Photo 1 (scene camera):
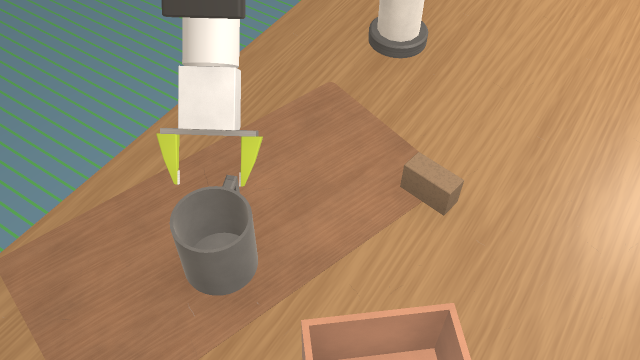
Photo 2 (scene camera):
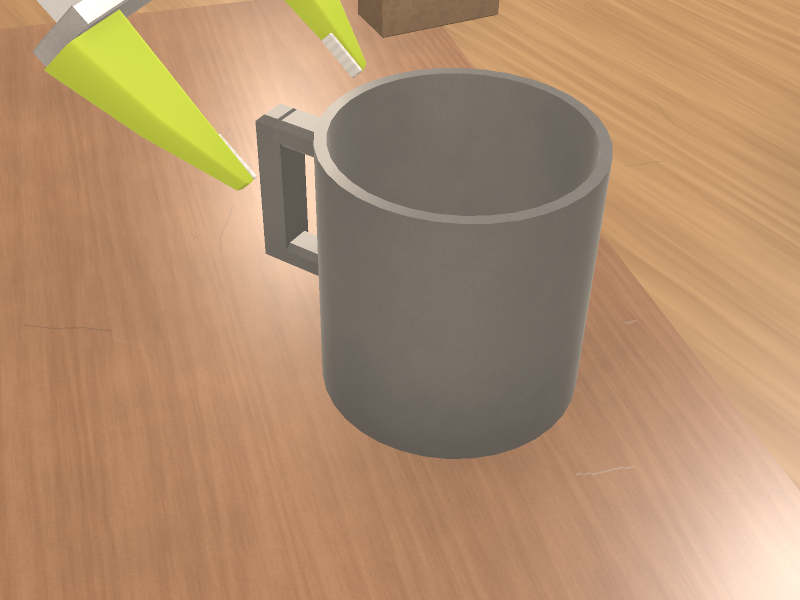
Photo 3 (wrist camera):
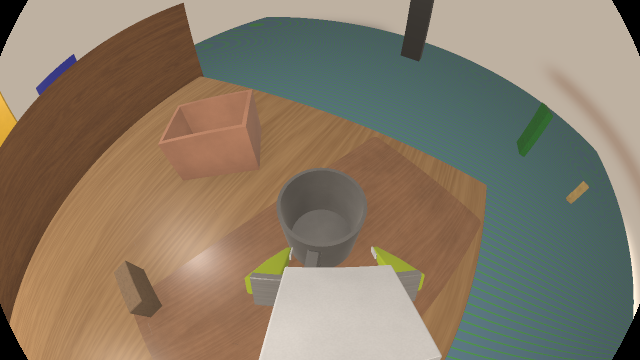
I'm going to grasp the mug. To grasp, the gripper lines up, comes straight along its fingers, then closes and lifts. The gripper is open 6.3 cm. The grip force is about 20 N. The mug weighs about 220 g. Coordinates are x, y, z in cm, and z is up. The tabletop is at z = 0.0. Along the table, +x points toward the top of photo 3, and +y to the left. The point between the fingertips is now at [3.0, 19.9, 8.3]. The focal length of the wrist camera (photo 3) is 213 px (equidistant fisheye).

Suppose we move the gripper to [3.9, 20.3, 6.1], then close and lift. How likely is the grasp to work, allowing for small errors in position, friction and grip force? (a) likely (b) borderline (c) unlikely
a

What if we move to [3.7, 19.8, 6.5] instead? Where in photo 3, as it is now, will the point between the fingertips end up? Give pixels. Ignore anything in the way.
[332, 248]

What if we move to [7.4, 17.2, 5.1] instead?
[356, 217]
